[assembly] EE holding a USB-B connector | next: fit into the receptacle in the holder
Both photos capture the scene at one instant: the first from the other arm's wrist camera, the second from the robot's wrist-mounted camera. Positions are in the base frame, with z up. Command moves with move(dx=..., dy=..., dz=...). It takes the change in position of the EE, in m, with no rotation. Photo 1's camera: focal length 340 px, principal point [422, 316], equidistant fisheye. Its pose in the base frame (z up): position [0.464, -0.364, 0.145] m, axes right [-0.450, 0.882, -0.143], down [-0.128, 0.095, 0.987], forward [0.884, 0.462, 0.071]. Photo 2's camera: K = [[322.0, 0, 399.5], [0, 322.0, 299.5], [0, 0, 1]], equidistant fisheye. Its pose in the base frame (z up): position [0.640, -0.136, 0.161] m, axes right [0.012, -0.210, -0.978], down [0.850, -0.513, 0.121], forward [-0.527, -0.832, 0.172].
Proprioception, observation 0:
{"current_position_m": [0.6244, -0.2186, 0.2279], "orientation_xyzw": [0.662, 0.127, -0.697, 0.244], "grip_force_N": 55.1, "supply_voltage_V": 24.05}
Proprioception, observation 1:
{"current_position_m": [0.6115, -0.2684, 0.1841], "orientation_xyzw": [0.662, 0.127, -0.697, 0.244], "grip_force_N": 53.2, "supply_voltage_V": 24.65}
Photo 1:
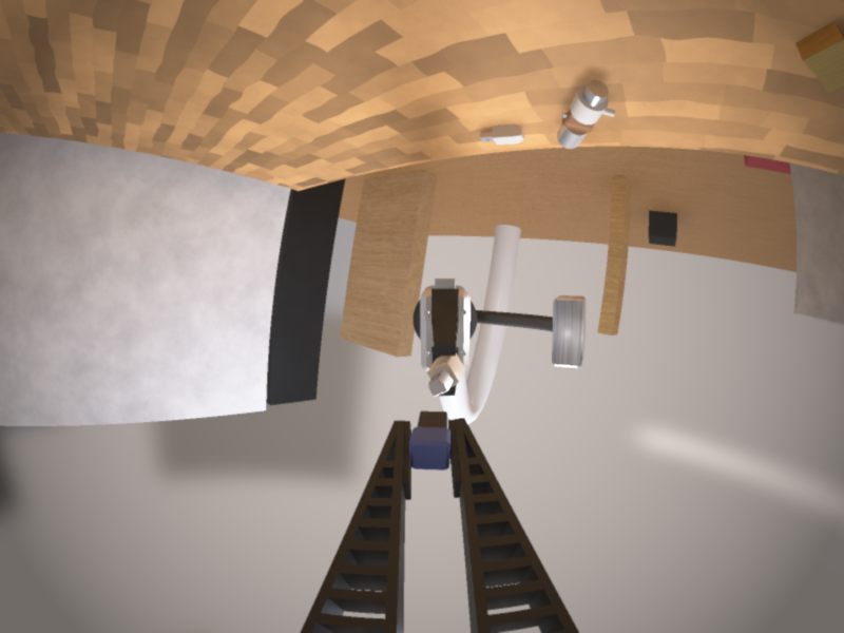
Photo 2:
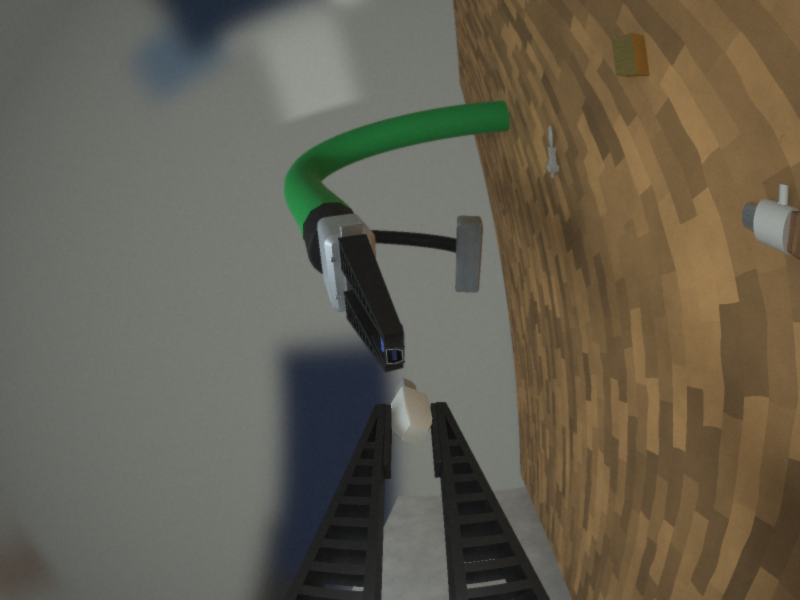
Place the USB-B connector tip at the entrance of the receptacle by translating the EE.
move(dx=-0.0212, dy=-0.0121, dz=0.0080)
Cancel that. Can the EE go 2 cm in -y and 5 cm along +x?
move(dx=0.0500, dy=-0.0200, dz=0.0000)
